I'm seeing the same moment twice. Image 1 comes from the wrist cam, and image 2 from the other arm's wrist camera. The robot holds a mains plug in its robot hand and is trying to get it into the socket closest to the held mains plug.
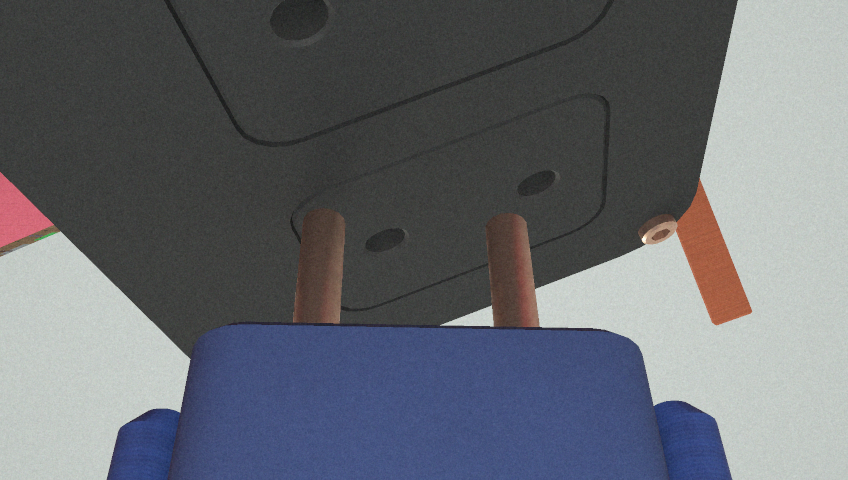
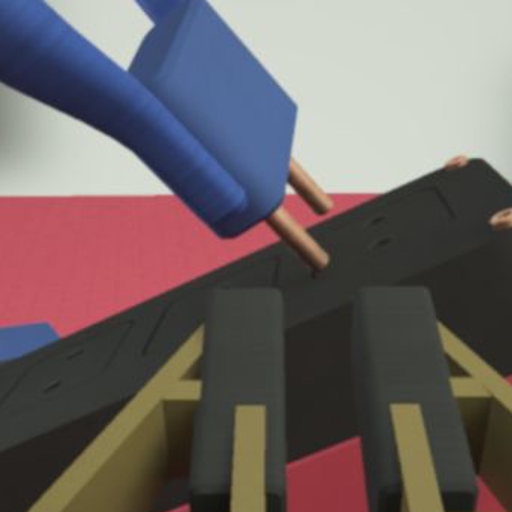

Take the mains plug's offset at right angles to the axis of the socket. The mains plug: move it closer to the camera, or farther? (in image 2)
Farther

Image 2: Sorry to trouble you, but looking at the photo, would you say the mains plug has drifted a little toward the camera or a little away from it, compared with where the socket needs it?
toward

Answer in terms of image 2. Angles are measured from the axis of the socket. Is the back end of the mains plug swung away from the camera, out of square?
No

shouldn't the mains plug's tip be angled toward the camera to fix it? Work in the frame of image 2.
yes

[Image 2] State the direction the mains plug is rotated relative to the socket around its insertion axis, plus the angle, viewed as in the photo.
clockwise, 14°

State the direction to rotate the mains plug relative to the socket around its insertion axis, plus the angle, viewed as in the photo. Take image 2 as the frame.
counterclockwise, 14°

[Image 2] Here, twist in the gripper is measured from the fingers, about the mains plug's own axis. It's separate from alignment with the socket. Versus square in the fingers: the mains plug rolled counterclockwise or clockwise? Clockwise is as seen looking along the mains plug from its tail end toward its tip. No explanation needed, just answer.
Clockwise

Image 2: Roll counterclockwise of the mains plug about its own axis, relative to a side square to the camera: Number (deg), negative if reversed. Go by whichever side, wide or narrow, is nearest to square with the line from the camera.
-26

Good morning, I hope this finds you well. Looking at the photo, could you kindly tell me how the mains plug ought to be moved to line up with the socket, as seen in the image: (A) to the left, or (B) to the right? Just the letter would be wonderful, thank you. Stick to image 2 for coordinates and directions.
B

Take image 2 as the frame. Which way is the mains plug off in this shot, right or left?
It's off to the left.

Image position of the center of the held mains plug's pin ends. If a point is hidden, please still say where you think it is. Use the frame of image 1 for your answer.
(415, 221)

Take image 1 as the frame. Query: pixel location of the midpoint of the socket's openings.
(462, 214)

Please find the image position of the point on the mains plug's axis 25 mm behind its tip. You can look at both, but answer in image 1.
(418, 429)

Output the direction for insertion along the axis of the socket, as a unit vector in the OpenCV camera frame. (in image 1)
[-0.32, -0.81, 0.49]

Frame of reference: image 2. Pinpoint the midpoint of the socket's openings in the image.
(378, 230)

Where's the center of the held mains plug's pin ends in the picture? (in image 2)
(323, 236)

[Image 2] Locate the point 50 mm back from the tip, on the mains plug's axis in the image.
(152, 51)

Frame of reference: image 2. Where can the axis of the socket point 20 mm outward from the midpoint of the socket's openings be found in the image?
(338, 142)

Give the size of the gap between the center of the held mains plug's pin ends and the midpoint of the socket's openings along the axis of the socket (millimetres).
4.8 mm

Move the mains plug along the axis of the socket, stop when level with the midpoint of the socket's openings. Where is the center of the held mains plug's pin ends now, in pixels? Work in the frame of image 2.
(333, 257)

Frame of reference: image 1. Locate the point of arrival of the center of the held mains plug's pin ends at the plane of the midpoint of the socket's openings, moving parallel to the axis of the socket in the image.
(401, 186)

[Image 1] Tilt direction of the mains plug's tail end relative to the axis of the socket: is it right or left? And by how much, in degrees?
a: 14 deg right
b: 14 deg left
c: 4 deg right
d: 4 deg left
b

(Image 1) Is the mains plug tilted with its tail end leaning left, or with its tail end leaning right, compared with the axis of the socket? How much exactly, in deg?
Left, 14 deg
